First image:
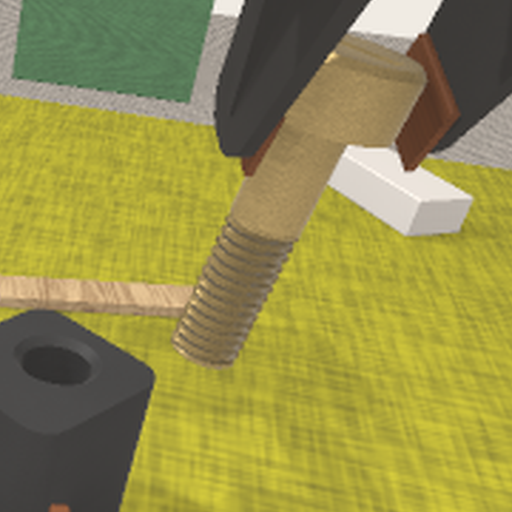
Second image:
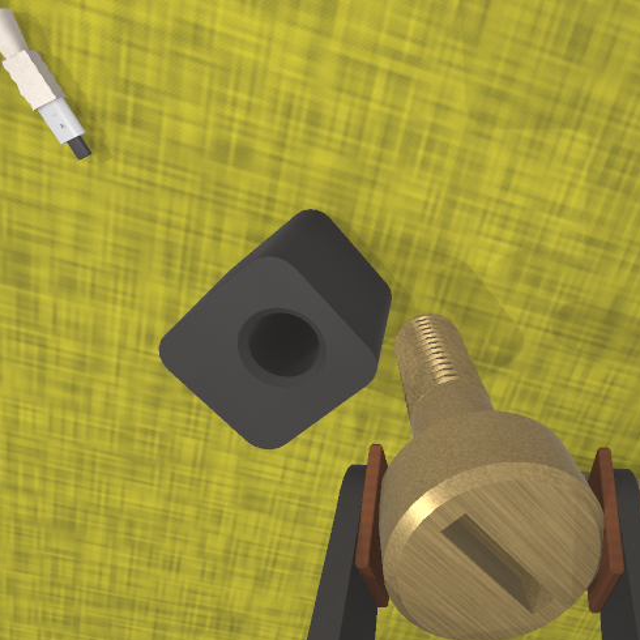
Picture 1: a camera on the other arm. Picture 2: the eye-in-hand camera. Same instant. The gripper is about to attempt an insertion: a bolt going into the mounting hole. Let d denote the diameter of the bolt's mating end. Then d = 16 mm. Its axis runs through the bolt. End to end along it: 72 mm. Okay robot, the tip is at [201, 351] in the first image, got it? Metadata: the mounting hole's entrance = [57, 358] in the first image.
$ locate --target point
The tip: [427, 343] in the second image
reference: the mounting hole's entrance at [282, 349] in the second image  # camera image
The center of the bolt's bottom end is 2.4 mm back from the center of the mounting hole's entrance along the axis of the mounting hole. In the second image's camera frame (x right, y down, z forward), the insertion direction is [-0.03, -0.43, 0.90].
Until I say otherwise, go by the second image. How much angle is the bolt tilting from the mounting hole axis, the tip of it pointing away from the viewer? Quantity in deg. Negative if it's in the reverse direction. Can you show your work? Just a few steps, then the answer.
Tip at [427, 343]
50 mm back along its center line: [468, 467]
If it were straight, that would be at [420, 471]
The difference has a component of 14.7 px toward the viewer
At about 5.25 px/mm, that's 14.7 / 5.25 = 2.8 mm
Its back end leans asin(2.8 / 50) = 3° that way, so its tip points away from the viewer
=> 3
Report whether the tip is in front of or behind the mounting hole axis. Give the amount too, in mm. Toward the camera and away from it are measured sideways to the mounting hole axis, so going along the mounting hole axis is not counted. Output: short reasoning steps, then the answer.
The second image: tip at [427, 343], mounting hole at [282, 349]
The first image: tip at [201, 351], mounting hole at [57, 358]
Let g be the gap along the axis, d the offset away from the second image's camera, and s the offset to the right in the second image
s ≈ 31.8 mm
In the second image it looks -16.4 mm out along the axis: 0.47 g + 0.86 d - 0.19 s = -16.4
In the first image it looks 8.2 mm out along the axis: 0.84 g - 0.54 d - 0.04 s = 8.2
Solving: g = 2.6 mm, d = -13.5 mm
=> in front, 13.5 mm
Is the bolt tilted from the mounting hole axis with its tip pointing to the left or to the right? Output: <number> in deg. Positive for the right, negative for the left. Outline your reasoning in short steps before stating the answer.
Tip at [427, 343]
50 mm back along its center line: [468, 467]
If it were straight, that would be at [420, 471]
The difference has a component of 43.8 px to the right
At about 6.09 px/mm, that's 43.8 / 6.09 = 7.2 mm
Its back end leans asin(7.2 / 50) = 8° that way, so its tip points to the left
=> -8
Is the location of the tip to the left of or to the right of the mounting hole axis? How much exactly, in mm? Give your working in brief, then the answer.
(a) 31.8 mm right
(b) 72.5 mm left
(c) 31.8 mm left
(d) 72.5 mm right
Tip at [427, 343], mounting hole at [282, 349]
Gap along the axis ≈ 2.4 mm
Pushed straight in, it lands at [427, 339]
Its miss has a component of 136.4 px to the right
Scale that way ≈ 4.29 px/mm
Offset = 136.4 / 4.29 = 31.8 mm
=> a
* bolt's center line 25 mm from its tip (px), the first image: [246, 259]
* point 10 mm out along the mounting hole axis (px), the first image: [64, 322]
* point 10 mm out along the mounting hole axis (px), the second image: [271, 367]
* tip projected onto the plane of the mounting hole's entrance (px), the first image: [199, 359]
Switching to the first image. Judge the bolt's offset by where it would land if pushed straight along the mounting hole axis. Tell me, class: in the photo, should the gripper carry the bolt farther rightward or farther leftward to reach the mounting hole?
It should carry it farther leftward.
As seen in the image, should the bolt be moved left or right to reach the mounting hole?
Left
